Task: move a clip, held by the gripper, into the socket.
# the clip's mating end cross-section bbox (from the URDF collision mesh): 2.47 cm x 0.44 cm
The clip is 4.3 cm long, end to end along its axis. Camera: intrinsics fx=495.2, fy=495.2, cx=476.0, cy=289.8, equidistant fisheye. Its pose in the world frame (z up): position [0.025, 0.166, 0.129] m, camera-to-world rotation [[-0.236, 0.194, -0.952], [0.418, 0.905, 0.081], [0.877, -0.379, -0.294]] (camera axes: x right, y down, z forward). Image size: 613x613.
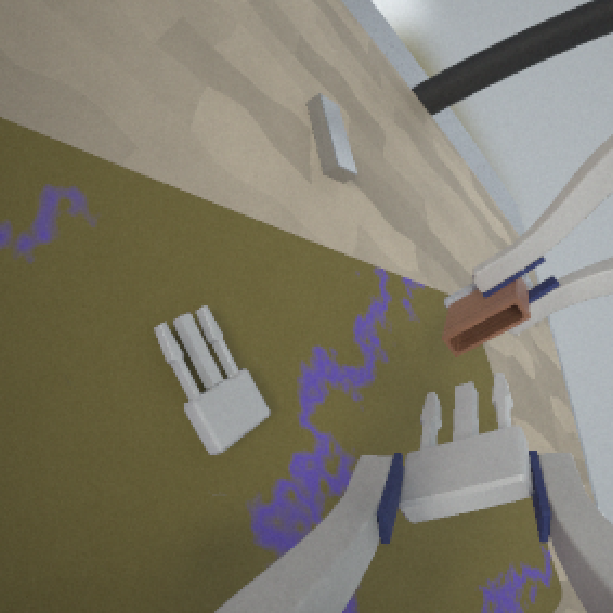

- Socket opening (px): (485, 328)
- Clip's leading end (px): (466, 389)
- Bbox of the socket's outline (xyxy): [447, 303, 525, 353]
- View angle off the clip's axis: 34.9 degrees
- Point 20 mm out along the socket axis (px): (483, 362)
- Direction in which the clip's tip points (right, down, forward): [-0.01, -0.40, 0.92]
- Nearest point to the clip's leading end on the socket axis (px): (482, 378)
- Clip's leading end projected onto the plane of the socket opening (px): (472, 338)

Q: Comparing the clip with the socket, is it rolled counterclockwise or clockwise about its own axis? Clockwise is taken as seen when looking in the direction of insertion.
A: Clockwise

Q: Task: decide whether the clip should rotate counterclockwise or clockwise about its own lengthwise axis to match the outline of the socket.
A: Counterclockwise

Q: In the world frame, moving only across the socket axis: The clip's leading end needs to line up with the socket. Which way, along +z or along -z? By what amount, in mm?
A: 6 mm +z

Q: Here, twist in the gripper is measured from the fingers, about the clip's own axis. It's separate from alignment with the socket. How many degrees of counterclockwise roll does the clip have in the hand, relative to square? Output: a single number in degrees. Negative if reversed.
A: +18.1

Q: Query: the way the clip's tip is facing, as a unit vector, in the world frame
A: [-0.95, -0.29, -0.13]

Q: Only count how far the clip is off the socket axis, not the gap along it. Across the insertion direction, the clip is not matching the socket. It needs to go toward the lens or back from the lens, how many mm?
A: Toward the lens, 4 mm.

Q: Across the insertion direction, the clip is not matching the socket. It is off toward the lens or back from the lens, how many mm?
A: Back from the lens, 4 mm.

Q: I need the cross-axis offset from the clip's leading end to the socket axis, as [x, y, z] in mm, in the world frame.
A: [-0.1, -1.2, 5.6]

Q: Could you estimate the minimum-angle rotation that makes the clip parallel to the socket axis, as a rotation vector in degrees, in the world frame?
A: [-1, 3, -1]
